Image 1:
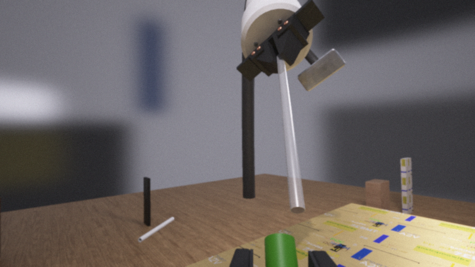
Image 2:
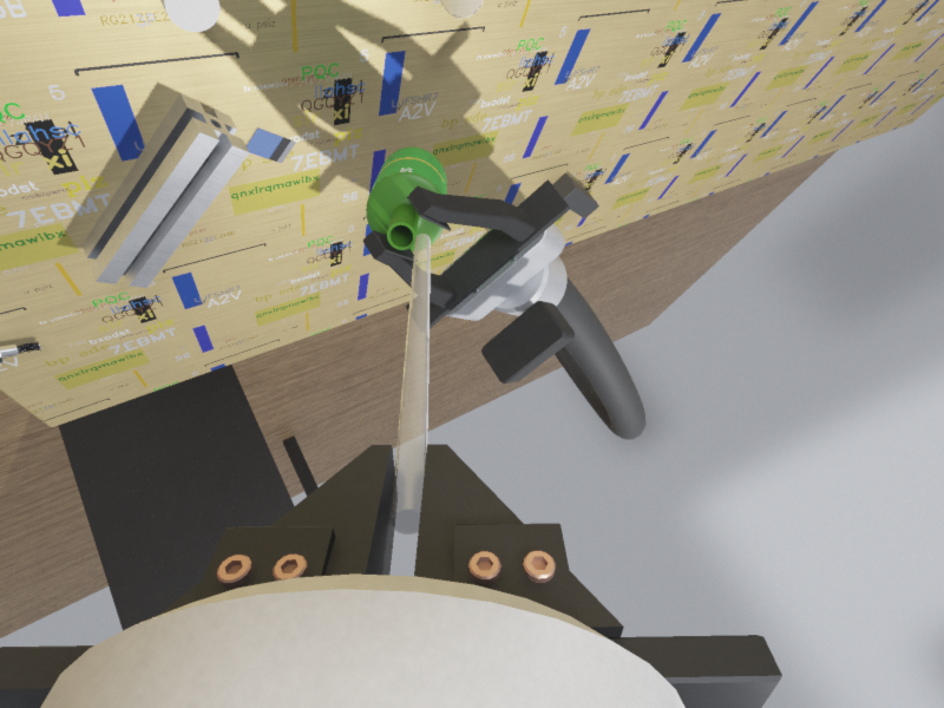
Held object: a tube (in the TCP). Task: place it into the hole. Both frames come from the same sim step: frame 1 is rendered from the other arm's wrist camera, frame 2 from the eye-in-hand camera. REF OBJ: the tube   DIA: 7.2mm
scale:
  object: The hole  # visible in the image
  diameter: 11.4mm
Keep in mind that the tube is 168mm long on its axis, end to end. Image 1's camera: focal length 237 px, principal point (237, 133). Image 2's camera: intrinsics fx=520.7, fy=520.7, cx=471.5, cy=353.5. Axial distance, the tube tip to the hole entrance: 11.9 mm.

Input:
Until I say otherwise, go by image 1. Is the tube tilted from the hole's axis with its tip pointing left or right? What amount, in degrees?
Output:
2 degrees left

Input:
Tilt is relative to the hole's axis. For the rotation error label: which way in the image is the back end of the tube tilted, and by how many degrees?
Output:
Right, 2°

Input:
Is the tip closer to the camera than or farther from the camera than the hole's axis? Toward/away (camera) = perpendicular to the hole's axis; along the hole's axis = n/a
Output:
Closer

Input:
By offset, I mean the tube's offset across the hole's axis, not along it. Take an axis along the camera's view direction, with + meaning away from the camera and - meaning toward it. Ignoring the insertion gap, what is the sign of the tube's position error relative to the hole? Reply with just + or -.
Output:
-
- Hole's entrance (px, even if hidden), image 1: (279, 239)
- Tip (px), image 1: (297, 210)
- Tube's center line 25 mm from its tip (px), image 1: (293, 169)
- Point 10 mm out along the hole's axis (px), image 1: (277, 219)
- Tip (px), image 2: (422, 240)
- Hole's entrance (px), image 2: (401, 236)
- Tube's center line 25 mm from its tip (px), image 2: (421, 259)
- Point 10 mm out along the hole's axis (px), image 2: (400, 243)
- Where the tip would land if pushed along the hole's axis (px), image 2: (423, 232)
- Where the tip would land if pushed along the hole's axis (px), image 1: (301, 234)
